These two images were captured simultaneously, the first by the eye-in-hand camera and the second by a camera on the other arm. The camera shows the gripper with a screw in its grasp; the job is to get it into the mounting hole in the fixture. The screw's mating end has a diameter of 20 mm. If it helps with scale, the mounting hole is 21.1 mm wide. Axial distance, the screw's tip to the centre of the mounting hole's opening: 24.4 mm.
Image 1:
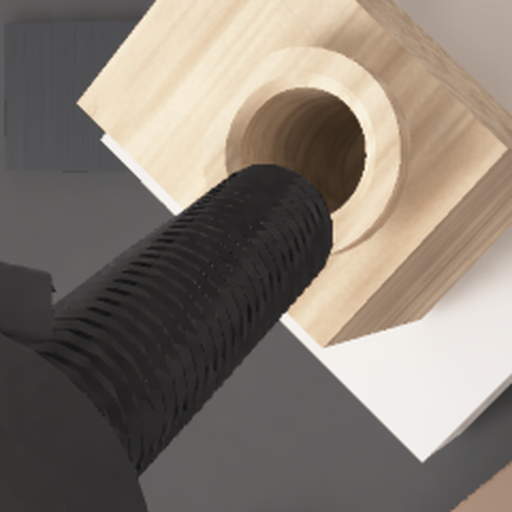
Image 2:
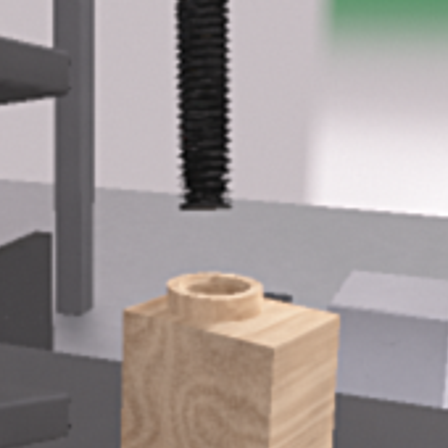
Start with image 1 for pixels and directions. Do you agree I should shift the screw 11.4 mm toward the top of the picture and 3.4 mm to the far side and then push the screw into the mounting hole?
No. Tilt the screw's tail end 14° toward the top of the picture, pivoting on its leading end. Then make that move, and guide it straight in.
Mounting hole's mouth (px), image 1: (299, 154)
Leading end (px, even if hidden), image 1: (269, 229)
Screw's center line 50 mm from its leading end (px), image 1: (157, 332)
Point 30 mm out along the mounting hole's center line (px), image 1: (242, 145)
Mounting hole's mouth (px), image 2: (214, 285)
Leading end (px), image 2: (205, 209)
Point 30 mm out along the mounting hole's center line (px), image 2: (217, 200)
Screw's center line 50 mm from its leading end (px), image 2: (203, 67)
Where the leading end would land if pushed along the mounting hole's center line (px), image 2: (203, 276)
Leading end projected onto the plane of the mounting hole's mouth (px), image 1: (312, 229)
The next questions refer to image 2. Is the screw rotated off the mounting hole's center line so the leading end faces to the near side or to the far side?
Near side
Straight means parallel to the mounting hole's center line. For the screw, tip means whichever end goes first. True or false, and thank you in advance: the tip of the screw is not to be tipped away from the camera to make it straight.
False
